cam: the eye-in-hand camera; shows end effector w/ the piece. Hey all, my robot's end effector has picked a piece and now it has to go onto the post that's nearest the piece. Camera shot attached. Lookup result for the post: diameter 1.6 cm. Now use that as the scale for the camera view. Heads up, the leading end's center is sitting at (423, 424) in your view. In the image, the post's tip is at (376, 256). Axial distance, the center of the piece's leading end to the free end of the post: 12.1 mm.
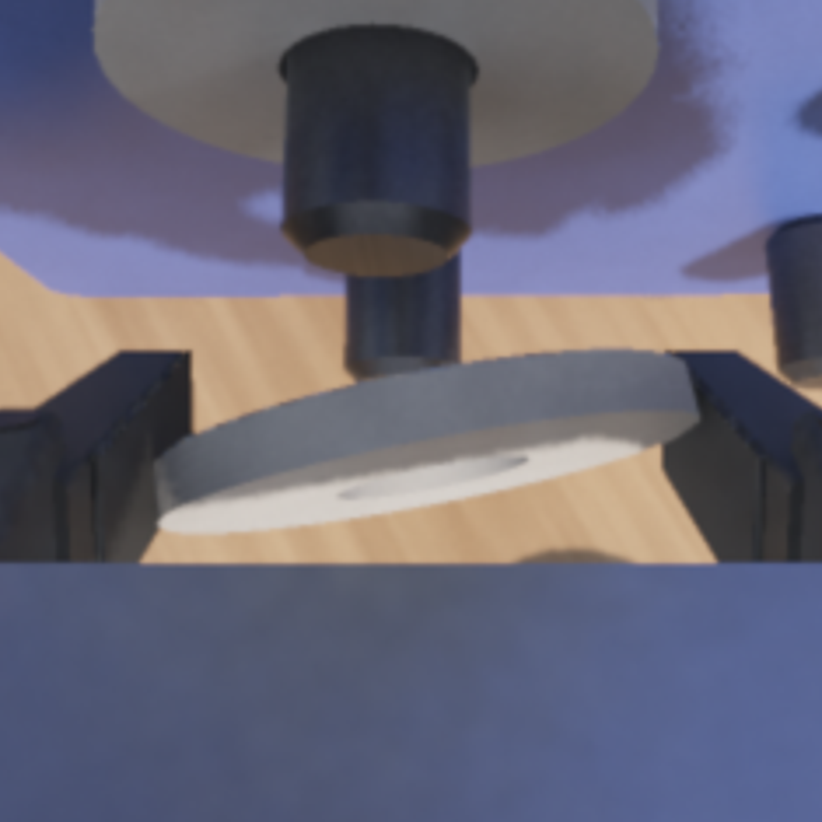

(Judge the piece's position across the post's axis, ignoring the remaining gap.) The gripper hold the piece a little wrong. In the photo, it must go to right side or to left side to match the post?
Left side

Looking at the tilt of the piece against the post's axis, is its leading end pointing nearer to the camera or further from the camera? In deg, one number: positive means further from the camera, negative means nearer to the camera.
1

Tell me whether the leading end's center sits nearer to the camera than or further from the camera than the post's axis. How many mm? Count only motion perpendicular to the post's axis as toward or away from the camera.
12.7 mm further

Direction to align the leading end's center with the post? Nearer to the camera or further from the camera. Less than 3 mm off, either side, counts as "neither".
nearer

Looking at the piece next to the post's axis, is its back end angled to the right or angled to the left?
right

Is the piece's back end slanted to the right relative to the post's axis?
yes

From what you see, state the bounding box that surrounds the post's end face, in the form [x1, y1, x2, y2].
[304, 234, 447, 276]

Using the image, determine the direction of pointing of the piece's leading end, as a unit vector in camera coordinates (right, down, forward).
[-0.19, -0.93, 0.31]

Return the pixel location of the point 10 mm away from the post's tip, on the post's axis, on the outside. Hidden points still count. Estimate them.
(374, 375)

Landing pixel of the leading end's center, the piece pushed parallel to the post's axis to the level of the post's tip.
(423, 296)

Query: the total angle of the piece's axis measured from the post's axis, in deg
11
